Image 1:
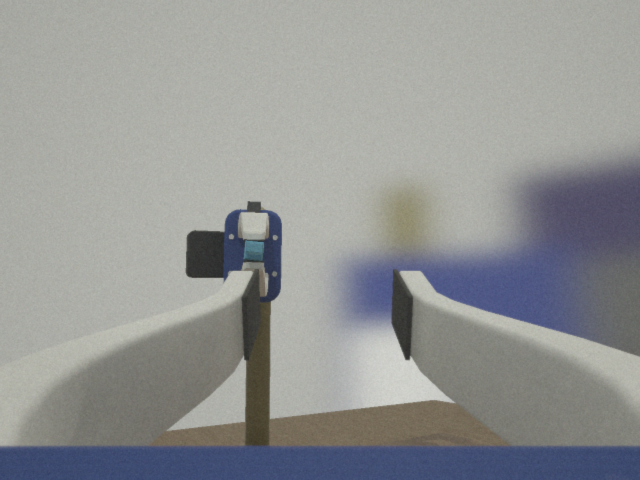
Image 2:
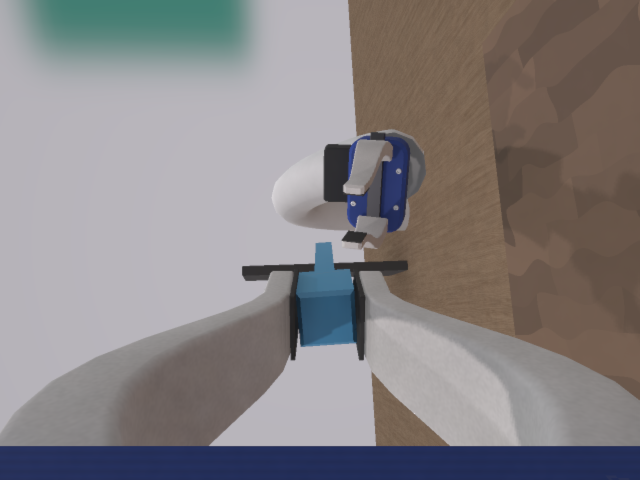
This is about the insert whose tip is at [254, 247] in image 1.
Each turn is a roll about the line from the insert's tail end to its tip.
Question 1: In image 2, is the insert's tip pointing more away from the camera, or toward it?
Away

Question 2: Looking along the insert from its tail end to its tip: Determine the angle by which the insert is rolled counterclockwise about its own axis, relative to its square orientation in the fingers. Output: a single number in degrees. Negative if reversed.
4
